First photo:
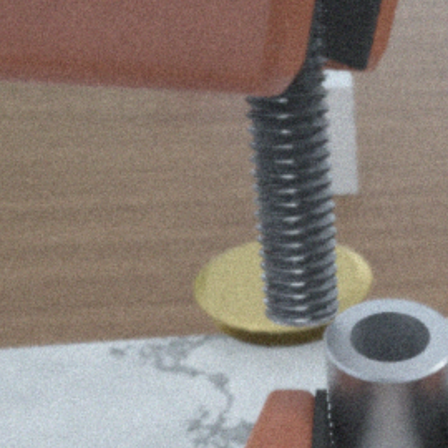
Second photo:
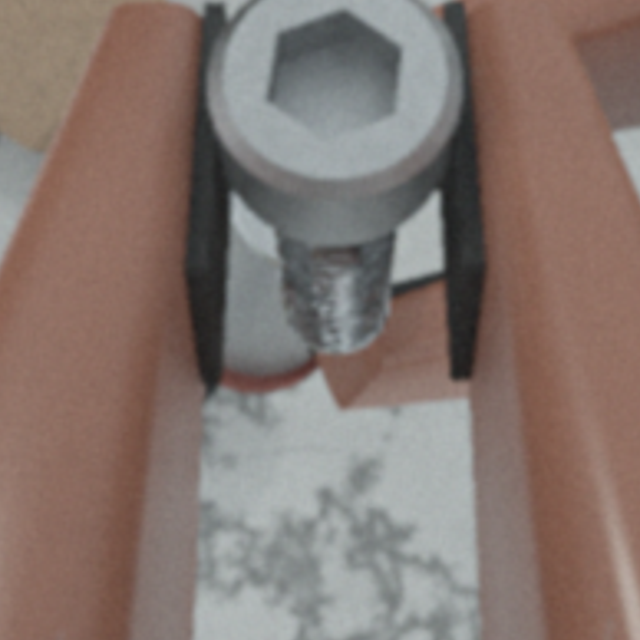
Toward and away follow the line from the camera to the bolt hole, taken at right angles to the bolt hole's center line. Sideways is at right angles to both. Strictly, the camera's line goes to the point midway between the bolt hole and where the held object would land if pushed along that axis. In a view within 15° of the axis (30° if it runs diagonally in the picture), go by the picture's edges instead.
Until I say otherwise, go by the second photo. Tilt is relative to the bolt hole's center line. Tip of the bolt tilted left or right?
Right
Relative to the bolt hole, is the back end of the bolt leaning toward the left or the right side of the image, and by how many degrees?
Toward the left side, 9 degrees
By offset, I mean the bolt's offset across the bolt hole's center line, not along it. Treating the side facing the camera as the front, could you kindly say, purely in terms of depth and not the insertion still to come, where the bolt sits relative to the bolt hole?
In front of it
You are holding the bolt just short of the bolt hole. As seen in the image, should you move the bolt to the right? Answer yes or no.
No
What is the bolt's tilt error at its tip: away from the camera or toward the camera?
The tip is off by 11° away from the camera.
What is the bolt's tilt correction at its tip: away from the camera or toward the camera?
The tip needs 11° toward the camera.
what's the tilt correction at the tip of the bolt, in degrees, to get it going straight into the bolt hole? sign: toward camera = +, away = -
+11°
